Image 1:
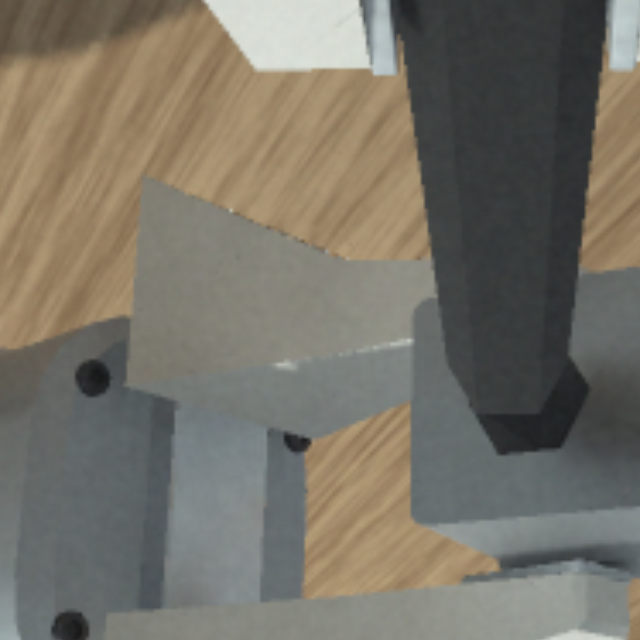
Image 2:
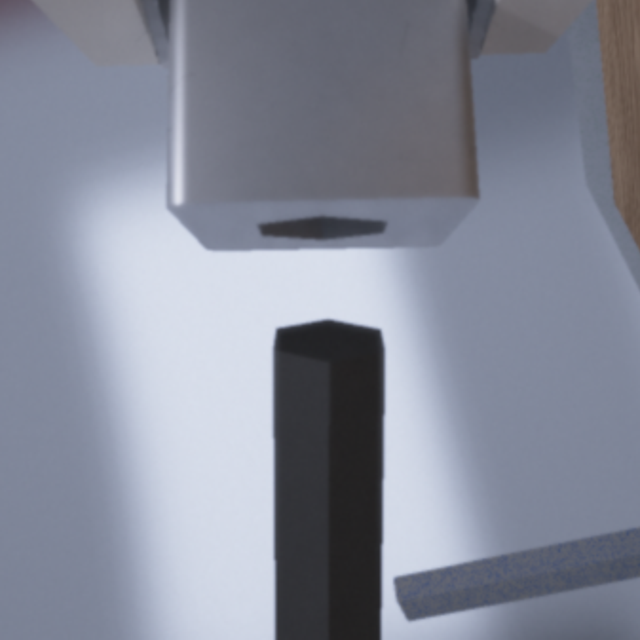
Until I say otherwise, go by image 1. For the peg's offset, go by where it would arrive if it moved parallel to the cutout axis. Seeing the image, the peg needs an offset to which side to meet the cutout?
The left
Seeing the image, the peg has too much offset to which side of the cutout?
The right
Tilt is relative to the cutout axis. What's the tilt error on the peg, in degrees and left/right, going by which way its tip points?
22° left
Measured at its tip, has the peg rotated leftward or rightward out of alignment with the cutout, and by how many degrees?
Leftward, 22°
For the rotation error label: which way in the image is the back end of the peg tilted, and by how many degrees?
Right, 22°
